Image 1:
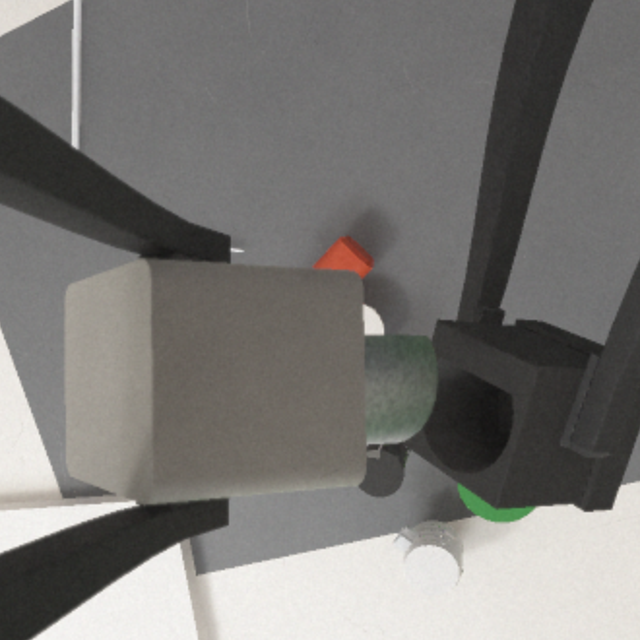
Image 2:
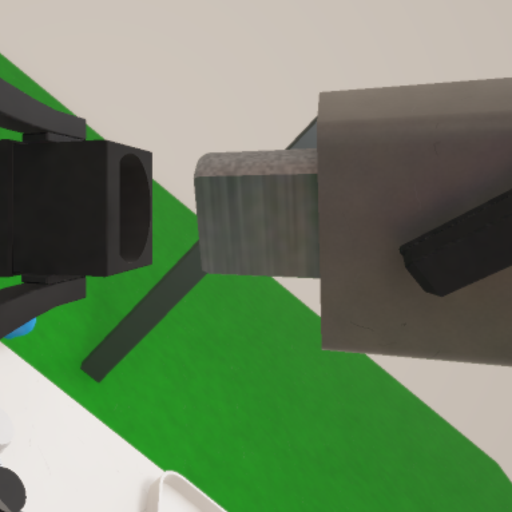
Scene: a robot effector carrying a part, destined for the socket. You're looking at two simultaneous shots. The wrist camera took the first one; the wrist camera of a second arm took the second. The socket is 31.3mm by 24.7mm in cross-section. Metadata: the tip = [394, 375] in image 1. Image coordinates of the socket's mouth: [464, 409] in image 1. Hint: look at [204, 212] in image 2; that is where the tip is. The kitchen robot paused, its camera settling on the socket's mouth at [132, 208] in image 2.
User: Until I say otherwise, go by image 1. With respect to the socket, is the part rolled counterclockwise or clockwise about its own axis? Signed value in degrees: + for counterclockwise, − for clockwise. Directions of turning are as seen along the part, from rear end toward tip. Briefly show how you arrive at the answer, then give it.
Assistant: Across its tip, its midline runs from [394, 326] to [395, 425]
Matched to the socket, that would run from [405, 328] to [384, 421]
So it's rolled about 21° counterclockwise
Answer: 21
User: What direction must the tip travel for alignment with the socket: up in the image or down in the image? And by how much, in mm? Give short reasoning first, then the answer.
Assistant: Tip at [394, 375], socket at [464, 409]
Gap along the axis ≈ 22.8 mm
Pushed straight in, it lands at [468, 378]
Its miss has a component of 31.4 px up in the image
Scale that way ≈ 4.11 px/mm
Offset = 31.4 / 4.11 = 7.6 mm
Answer: down, 7.6 mm
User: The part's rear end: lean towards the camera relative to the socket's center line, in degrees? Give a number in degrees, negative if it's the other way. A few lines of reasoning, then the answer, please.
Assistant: Tip at [394, 375]
50 mm back along its center line: [197, 379]
If it were straight, that would be at [198, 368]
The difference has a component of 1.4 px away from the camera
At about 2.14 px/mm, that's 1.4 / 2.14 = 0.7 mm
Its rear end leans asin(0.7 / 50) = 1° that way, so its tip points towards the camera
Answer: -1
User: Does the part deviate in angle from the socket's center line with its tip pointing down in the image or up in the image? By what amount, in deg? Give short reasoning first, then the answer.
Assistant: Tip at [394, 375]
50 mm back along its center line: [197, 379]
If it were straight, that would be at [198, 368]
The difference has a component of 10.0 px down in the image
At about 4.96 px/mm, that's 10.0 / 4.96 = 2.0 mm
Its rear end leans asin(2.0 / 50) = 2° that way, so its tip points up in the image
Answer: up, 2°
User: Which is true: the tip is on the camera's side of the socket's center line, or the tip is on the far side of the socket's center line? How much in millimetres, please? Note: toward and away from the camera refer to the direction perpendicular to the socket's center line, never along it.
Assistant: camera's side, 1.6 mm
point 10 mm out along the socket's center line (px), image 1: [432, 409]
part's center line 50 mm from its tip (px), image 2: [431, 213]
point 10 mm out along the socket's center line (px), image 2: [165, 208]
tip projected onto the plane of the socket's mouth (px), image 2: [121, 212]
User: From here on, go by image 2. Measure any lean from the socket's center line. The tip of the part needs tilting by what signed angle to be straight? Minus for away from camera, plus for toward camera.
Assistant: -2°
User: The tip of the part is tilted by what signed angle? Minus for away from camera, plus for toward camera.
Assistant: +2°
